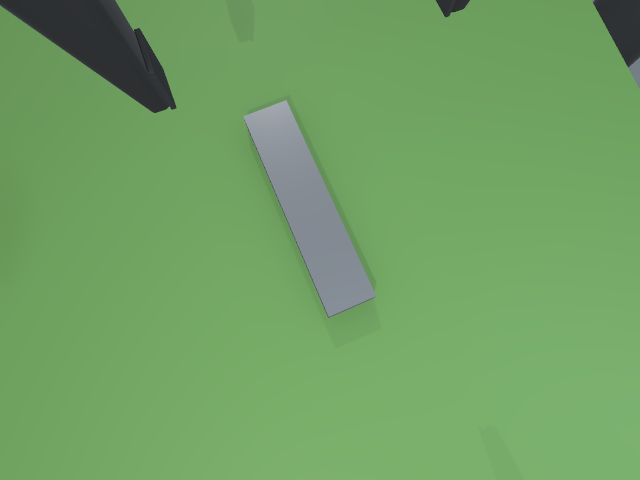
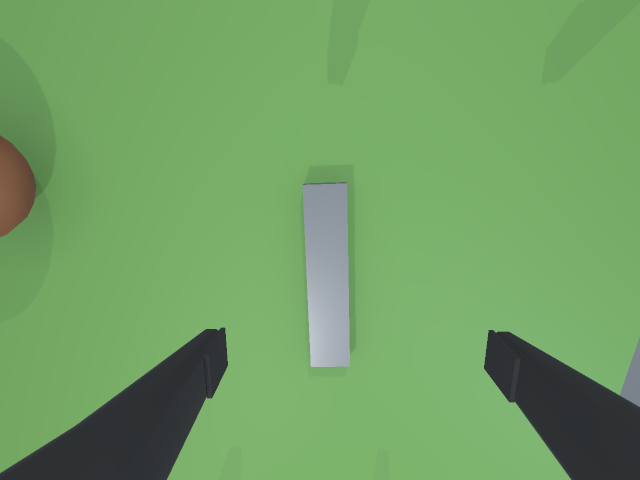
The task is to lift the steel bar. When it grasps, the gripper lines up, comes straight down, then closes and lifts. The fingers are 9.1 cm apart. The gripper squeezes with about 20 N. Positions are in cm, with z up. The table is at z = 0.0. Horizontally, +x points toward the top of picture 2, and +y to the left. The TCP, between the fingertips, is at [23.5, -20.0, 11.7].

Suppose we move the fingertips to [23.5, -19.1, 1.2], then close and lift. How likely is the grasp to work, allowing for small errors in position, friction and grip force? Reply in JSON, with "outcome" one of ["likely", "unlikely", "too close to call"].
{"outcome": "too close to call"}
